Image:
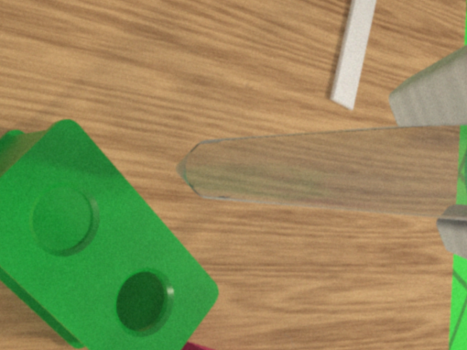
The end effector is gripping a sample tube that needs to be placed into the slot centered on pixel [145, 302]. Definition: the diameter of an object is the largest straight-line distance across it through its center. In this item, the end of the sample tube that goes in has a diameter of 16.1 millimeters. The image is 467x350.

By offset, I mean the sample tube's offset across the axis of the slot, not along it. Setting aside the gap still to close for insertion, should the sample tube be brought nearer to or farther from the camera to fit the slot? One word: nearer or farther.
nearer

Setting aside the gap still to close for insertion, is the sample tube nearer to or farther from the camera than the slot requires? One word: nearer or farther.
farther

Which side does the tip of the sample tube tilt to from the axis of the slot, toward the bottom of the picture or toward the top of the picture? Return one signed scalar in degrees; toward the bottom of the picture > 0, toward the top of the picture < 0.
0

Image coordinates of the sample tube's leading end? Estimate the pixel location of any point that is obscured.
(181, 168)

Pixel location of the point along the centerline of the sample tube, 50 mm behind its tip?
(308, 169)

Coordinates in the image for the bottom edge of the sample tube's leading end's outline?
(180, 175)

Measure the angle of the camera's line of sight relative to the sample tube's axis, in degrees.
33 deg

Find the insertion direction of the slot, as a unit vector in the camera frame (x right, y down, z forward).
[-0.52, 0.01, 0.85]

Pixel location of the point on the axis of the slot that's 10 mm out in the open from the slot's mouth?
(163, 310)

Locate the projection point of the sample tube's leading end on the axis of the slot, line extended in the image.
(147, 303)

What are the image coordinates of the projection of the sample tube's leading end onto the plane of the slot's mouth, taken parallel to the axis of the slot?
(178, 168)
